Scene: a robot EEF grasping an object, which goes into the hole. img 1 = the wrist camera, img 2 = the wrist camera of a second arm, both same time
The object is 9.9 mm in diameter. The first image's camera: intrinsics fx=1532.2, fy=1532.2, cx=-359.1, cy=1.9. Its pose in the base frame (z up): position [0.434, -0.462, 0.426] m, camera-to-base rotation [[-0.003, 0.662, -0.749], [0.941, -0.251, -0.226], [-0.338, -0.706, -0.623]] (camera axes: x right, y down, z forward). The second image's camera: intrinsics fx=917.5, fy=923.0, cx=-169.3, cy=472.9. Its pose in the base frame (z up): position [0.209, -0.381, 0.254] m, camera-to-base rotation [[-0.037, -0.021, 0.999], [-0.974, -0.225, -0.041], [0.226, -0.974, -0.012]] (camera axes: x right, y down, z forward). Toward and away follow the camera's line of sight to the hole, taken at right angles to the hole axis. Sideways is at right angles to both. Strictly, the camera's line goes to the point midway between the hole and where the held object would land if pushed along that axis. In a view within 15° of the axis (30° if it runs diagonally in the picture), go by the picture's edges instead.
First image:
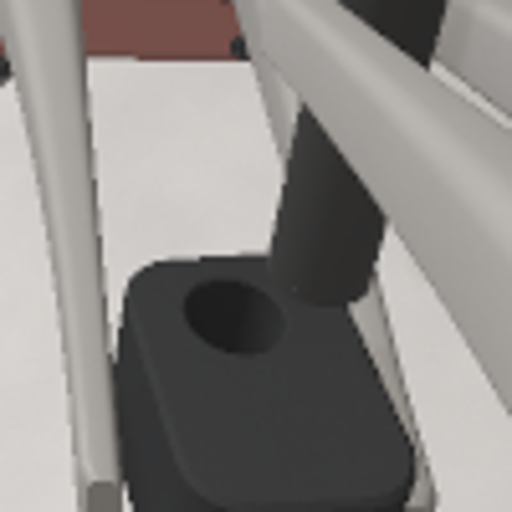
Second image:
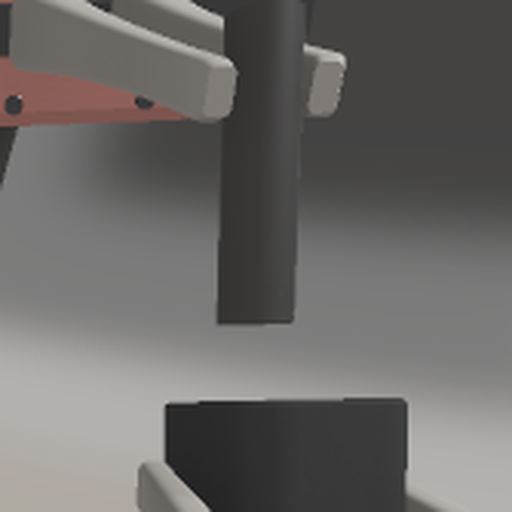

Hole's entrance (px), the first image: [235, 315]
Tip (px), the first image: [318, 271]
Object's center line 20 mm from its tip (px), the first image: [354, 122]
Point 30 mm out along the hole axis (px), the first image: [281, 112]
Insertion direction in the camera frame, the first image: [0.10, 0.78, 0.62]
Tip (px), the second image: [254, 323]
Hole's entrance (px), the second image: [307, 399]
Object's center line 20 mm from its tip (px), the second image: [259, 174]
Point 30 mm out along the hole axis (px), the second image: [311, 173]
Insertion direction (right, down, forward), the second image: [0.02, 1.00, 0.07]
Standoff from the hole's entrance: 10.6 mm
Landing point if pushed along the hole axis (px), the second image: [253, 400]
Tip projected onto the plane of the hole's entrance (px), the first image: [300, 337]
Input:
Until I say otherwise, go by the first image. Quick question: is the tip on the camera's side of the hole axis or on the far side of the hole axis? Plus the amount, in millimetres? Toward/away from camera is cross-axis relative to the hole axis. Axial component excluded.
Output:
Camera's side, 0.5 mm
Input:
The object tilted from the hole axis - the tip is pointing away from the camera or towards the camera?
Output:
Towards
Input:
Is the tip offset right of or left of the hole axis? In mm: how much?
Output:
Right, 6.7 mm
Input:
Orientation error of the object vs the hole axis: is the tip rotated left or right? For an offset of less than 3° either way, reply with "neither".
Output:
neither
